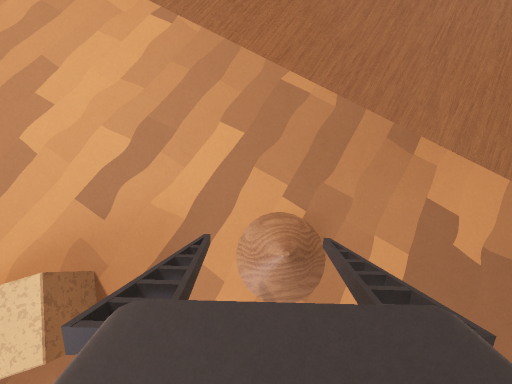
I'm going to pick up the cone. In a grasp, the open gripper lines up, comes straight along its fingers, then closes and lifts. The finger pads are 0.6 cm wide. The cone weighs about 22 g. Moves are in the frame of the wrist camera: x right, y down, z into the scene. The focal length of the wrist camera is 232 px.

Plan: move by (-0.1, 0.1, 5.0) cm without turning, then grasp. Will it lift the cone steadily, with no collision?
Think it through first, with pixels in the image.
Open fingertips: (221, 228) and (303, 230)
Their height above the table: 0.7 cm
Way in: a finger hits the cone at (304, 237).
Answer: No.
